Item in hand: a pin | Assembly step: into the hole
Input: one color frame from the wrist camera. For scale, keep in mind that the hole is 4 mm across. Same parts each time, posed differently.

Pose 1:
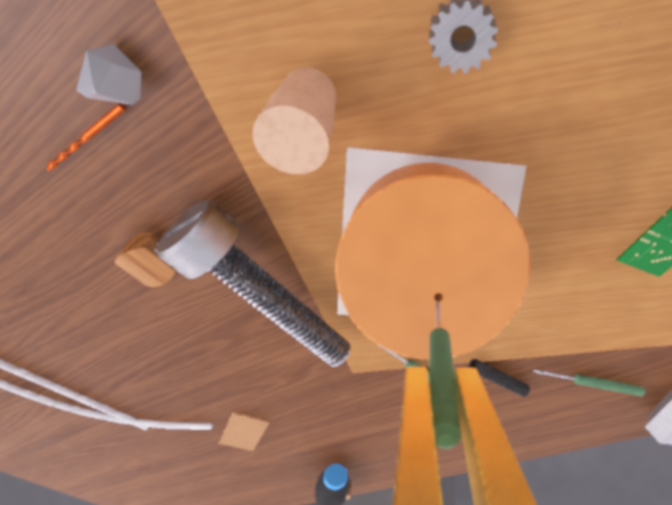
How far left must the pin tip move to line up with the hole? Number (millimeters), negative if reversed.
-0.8
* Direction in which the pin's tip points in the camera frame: [0.05, -0.31, 0.95]

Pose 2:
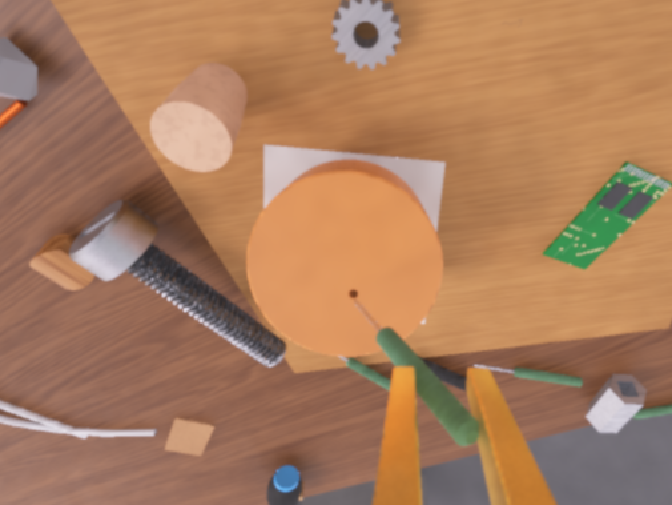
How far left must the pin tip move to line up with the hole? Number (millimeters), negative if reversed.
0.5
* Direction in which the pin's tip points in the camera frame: [-0.40, -0.33, 0.86]

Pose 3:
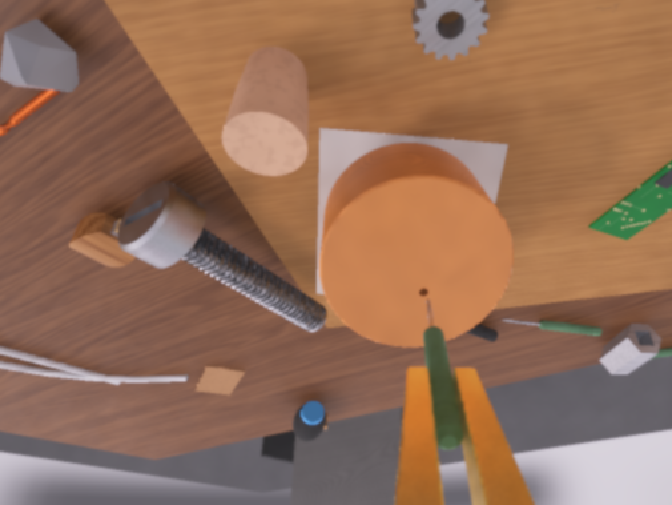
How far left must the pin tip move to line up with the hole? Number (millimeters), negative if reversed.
1.1
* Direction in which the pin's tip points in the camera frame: [0.00, -0.33, 0.94]

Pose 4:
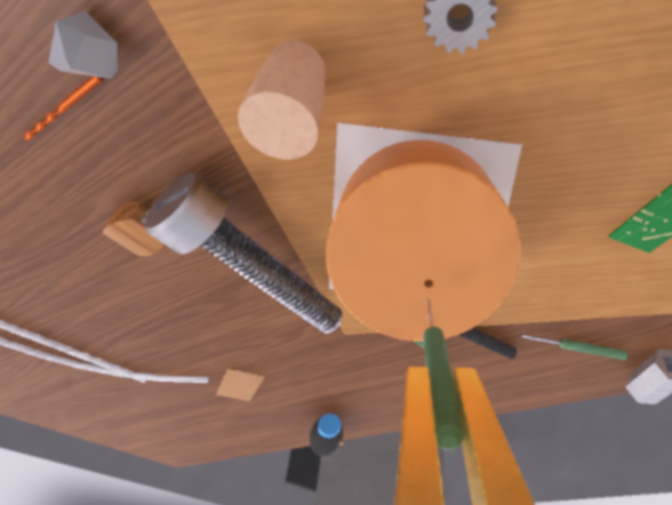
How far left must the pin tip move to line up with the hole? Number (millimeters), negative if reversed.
-1.1
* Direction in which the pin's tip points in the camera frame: [0.00, -0.33, 0.94]

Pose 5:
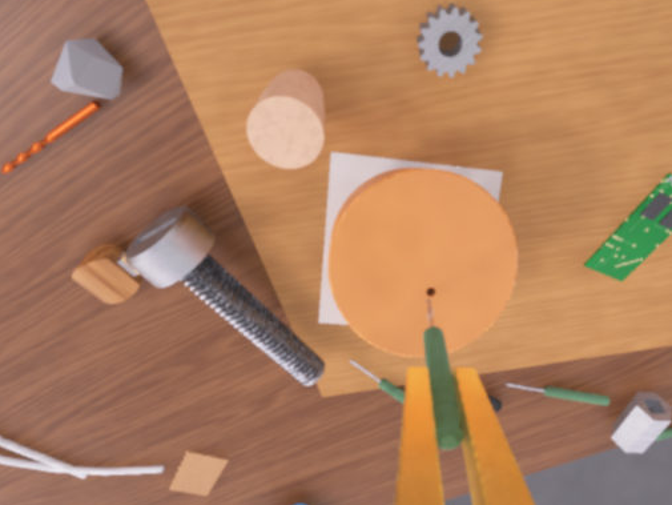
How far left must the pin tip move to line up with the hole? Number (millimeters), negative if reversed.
-1.6
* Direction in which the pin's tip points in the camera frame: [0.00, -0.33, 0.94]

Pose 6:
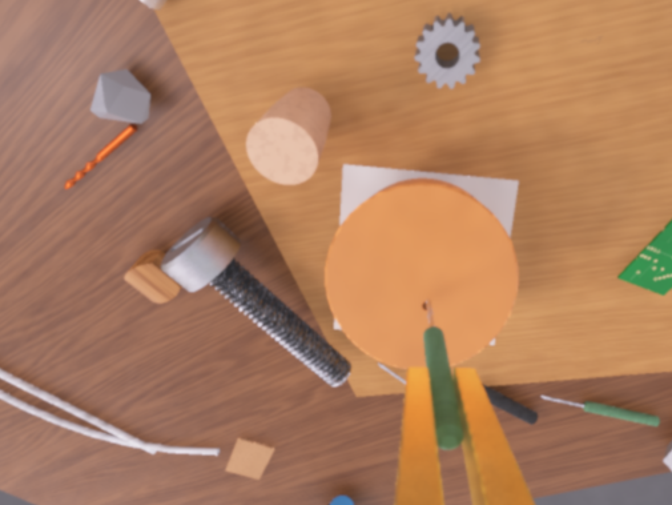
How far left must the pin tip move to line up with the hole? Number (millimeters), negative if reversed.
0.5
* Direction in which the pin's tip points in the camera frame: [0.00, -0.33, 0.94]

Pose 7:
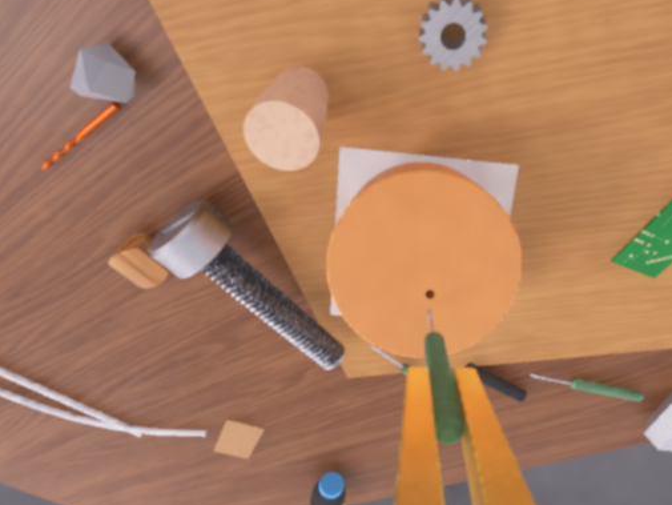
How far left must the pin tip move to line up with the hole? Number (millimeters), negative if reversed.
-1.5
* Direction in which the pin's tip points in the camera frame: [0.00, -0.26, 0.96]

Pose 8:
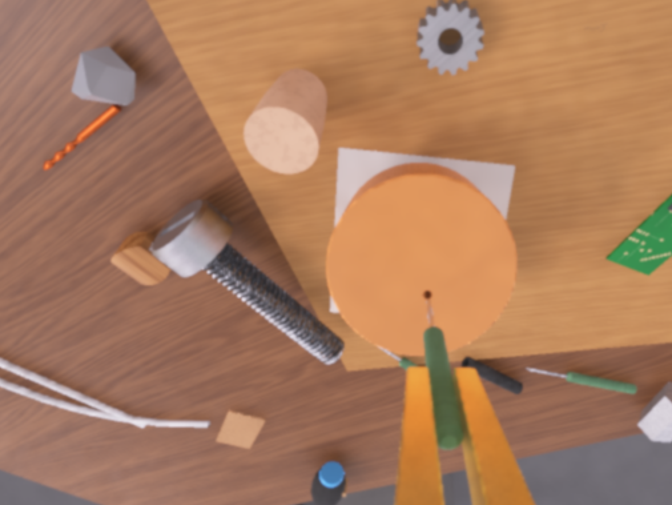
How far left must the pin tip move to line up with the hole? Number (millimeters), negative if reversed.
0.0
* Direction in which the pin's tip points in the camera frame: [0.00, -0.33, 0.94]
